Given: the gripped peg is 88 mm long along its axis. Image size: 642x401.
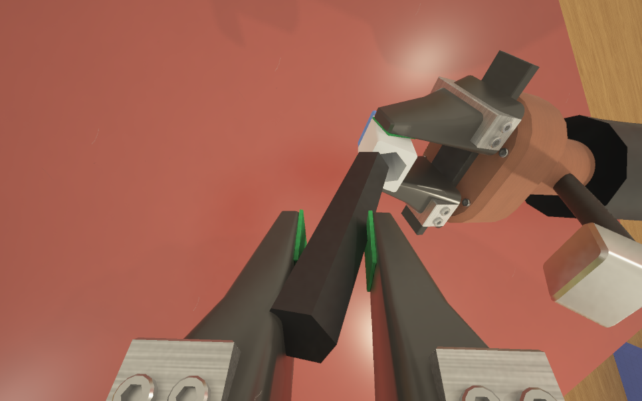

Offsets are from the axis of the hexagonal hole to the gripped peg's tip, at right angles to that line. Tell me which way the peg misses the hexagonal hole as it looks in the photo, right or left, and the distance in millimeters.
Left, 7.8 millimeters

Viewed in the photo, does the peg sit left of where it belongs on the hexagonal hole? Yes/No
Yes

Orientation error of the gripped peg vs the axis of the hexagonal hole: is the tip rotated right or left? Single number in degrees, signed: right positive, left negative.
12

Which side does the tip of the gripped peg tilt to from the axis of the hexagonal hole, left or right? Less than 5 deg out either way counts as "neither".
Right

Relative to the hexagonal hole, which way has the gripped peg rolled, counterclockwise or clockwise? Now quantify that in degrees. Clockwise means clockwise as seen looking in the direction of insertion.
2 deg clockwise

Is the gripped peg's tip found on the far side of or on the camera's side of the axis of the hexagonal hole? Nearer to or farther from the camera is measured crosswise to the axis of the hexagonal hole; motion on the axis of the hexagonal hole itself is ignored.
Camera's side

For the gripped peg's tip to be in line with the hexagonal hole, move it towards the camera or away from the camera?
Away

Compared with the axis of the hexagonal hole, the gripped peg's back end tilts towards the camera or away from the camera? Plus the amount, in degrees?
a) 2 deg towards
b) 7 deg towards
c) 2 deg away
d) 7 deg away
b

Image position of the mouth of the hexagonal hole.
(387, 167)

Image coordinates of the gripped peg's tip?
(369, 167)

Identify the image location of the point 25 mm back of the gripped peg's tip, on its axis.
(358, 193)

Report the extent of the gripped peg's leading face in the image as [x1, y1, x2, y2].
[351, 151, 387, 182]

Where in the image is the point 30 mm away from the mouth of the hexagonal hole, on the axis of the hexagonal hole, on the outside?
(395, 206)

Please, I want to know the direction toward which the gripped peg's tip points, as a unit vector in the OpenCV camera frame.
[0.29, -0.48, 0.83]

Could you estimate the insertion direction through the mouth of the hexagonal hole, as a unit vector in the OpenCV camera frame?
[0.07, -0.57, 0.82]

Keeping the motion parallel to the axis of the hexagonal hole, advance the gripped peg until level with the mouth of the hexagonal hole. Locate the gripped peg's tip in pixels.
(369, 162)

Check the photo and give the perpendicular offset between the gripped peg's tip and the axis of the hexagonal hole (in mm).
9.0
